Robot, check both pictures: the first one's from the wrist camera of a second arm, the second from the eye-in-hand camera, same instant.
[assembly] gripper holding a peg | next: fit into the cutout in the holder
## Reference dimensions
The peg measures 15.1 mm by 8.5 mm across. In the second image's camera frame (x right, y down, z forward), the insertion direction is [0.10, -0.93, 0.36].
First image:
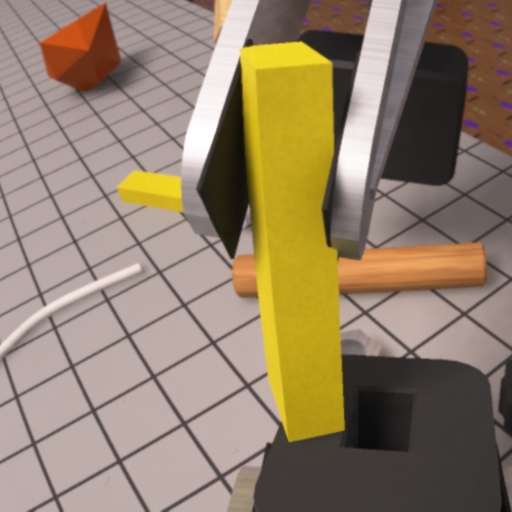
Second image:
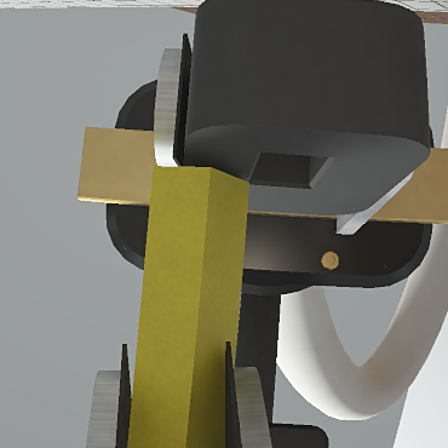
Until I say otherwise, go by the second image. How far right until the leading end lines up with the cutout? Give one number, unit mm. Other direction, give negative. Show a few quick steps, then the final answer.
Leading end at (203, 174), cutout at (287, 172)
Gap along the axis ≈ 1.3 mm
Pushed straight in, it lands at (204, 165)
Its miss has a component of 83.1 px left
Scale that way ≈ 6.94 px/mm
Offset = 83.1 / 6.94 = 12.0 mm
Final answer: +12.0
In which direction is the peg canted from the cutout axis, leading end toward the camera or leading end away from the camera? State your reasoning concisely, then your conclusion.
If it were straight, the peg would be seen about 75° from end-on
It's seen about 83° from end-on
Its tail end leans 83 - 75 = 8° away from the camera, so its leading end points toward the camera
Final answer: Toward
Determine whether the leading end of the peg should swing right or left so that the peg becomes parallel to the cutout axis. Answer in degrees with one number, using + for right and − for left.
0
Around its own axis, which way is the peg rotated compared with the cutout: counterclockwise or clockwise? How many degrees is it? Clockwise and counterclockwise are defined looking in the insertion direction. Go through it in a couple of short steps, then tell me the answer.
Across its leading end, its midline runs from (177, 174) to (231, 175)
Matched to the cutout, that would run from (174, 172) to (233, 177)
So it's rolled about 25° counterclockwise
Final answer: Counterclockwise, 25 degrees
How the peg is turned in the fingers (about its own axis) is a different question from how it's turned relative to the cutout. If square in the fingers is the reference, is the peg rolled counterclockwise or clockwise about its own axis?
Counterclockwise
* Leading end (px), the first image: (304, 404)
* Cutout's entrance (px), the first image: (381, 416)
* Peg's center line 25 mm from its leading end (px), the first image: (292, 265)
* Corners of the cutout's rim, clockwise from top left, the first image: (358, 387), (414, 390), (408, 449), (343, 444)
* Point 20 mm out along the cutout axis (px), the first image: (382, 300)
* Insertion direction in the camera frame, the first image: [-0.01, 0.97, 0.26]
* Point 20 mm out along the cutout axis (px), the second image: (279, 311)
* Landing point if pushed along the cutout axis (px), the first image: (304, 411)
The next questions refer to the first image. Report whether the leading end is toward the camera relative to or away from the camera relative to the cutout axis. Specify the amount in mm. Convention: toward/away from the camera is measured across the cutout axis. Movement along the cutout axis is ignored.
Away, 1.7 mm
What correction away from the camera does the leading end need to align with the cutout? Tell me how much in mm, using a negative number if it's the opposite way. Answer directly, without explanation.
-1.7
